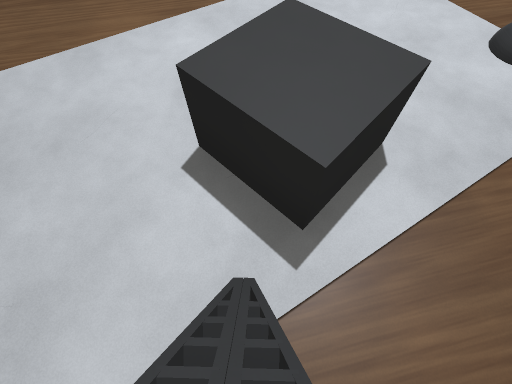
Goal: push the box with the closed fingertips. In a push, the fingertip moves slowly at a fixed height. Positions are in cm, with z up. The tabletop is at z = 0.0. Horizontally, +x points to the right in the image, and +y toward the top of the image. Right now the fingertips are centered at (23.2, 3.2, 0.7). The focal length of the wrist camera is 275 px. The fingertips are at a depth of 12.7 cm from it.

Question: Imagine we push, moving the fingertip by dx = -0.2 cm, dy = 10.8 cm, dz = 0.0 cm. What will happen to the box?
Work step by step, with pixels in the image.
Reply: The push goes from (243, 282) to (244, 113).
In the image, it goes mostly up.
The center of mass is at (296, 110). Projected to the push's height, it's at (291, 137).
The push's line passes left of the center of mass.
Pushing up, left of the center of mass, turns it clockwise.
Answer: It slides, and turns clockwise by about 25° (seen from above).

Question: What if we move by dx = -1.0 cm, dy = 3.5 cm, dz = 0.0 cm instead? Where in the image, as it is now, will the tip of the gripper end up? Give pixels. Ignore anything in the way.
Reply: (225, 214)
